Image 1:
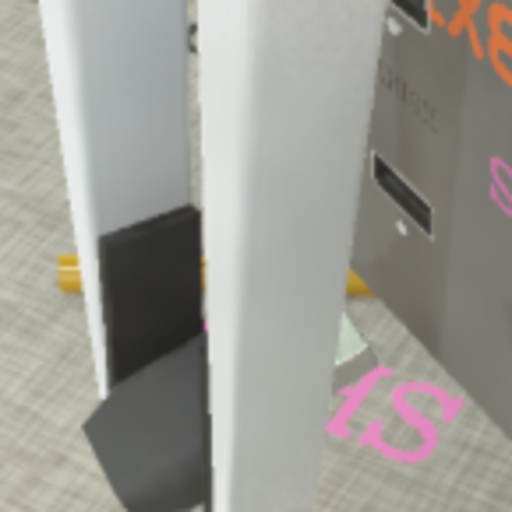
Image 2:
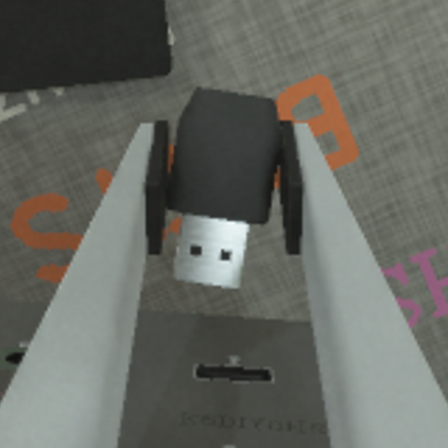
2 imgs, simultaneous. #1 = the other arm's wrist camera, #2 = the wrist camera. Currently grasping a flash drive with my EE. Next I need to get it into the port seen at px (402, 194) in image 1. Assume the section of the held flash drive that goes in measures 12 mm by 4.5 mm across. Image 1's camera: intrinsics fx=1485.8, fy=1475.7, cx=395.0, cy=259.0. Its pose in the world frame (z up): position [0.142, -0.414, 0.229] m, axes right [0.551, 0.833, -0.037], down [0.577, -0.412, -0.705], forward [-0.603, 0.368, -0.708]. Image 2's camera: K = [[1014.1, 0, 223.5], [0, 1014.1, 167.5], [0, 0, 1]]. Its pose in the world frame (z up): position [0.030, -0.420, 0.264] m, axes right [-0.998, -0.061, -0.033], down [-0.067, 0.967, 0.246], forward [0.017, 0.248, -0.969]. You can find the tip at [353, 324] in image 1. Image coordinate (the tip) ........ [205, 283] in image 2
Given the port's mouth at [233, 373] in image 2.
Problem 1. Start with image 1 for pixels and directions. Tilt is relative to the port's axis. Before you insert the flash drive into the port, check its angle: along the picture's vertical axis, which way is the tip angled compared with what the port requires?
Up
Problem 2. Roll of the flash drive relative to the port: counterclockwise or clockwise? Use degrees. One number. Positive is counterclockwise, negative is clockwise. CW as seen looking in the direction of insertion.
2
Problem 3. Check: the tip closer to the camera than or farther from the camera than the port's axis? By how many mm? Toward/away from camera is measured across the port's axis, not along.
4 mm farther
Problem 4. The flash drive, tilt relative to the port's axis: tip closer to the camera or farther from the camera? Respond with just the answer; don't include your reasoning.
closer
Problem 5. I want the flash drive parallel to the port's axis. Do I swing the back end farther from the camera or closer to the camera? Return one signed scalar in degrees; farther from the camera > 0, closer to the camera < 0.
-14
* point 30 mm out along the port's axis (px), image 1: [183, 298]
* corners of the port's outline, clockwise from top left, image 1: [373, 150], [431, 207], [432, 238], [375, 181]
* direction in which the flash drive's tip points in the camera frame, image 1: [0.85, -0.51, 0.13]
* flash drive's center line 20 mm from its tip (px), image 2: [223, 171]
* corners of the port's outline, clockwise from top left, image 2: [197, 364], [270, 369], [271, 383], [195, 377]
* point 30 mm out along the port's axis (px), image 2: [245, 203]
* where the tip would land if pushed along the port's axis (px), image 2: [201, 344]
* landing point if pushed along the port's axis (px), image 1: [432, 284]
